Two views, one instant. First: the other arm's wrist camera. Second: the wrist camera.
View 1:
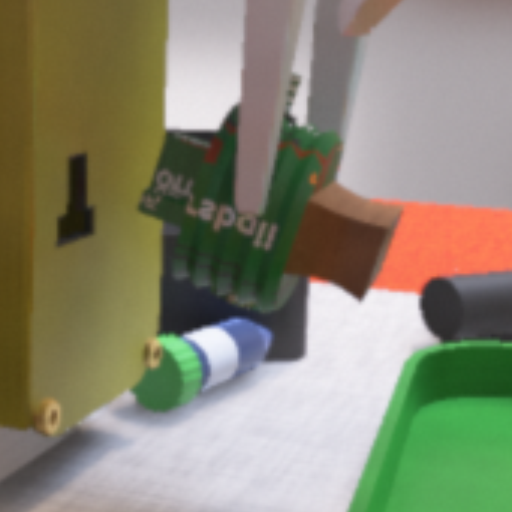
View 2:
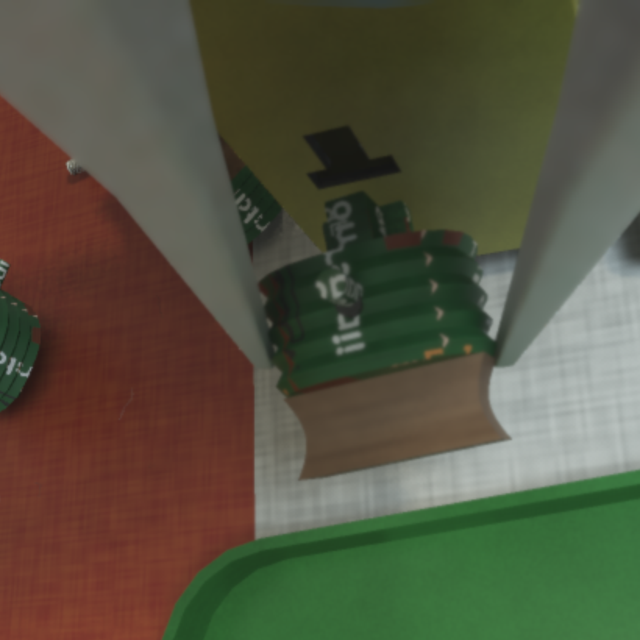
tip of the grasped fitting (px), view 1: [158, 169]
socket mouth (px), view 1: [77, 197]
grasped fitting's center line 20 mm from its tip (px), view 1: [269, 209]
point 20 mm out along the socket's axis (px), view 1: [185, 208]
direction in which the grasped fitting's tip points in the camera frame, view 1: [-0.89, -0.33, 0.32]
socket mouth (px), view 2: [343, 156]
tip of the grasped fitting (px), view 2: [356, 206]
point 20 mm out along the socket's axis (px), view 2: [341, 267]
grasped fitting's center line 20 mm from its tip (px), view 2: [381, 333]
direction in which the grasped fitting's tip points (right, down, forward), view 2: [-0.19, -0.98, 0.06]
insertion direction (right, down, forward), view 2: [0.01, -0.96, 0.27]
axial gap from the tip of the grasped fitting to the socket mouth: 13.2 mm
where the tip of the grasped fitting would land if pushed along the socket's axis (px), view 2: [356, 132]
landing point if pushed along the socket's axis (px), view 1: [89, 163]
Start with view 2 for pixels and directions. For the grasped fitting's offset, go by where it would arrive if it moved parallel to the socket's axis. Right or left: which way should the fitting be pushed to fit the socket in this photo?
It should be pushed to the left.
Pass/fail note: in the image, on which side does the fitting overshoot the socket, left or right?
Right
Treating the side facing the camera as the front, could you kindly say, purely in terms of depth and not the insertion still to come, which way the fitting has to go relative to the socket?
Toward the back
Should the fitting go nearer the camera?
No
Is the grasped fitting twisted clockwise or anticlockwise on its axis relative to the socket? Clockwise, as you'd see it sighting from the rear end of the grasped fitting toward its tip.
clockwise
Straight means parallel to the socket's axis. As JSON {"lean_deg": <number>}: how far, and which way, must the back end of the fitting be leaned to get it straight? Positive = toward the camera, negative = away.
{"lean_deg": 13}
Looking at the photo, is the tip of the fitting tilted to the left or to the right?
To the left.
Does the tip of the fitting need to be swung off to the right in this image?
Yes.
